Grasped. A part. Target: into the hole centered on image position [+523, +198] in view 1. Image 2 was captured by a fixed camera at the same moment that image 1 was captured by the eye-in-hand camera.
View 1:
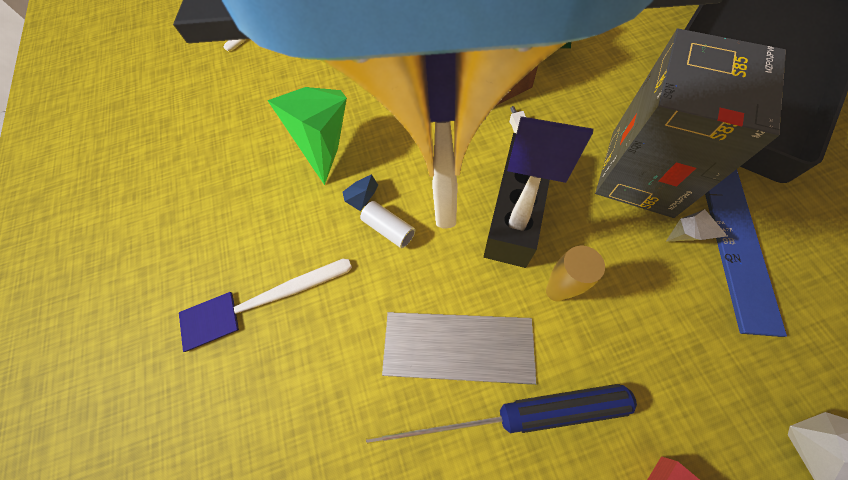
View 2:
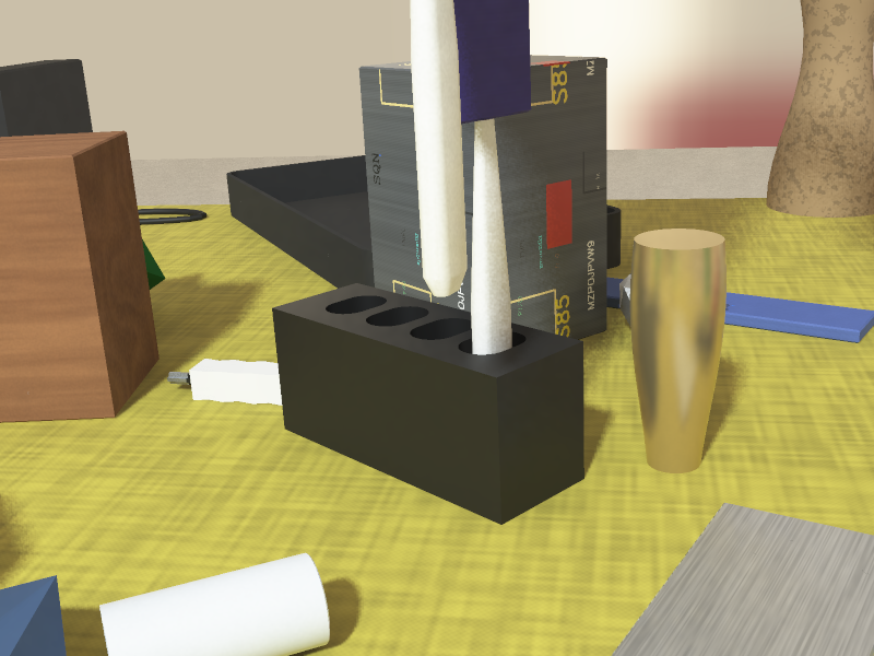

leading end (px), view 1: (446, 225)
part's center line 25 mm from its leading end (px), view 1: (445, 205)
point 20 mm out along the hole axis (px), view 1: (529, 182)
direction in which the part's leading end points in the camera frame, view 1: [0.08, 0.41, 0.91]
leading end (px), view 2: (446, 291)
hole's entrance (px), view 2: (442, 328)
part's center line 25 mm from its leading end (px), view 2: (440, 163)
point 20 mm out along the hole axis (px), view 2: (439, 253)
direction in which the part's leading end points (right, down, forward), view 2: [0.05, 0.95, 0.32]
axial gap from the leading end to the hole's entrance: 27.9 mm
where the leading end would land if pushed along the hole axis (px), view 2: (452, 423)
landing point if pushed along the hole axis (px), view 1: (446, 243)
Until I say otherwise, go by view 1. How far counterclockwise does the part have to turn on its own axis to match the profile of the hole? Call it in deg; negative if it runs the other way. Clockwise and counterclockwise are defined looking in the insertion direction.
-17
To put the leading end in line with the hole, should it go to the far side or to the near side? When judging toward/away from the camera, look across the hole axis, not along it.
far side
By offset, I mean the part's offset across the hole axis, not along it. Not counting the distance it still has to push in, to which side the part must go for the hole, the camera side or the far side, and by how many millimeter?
To the far side, 43.2 mm.
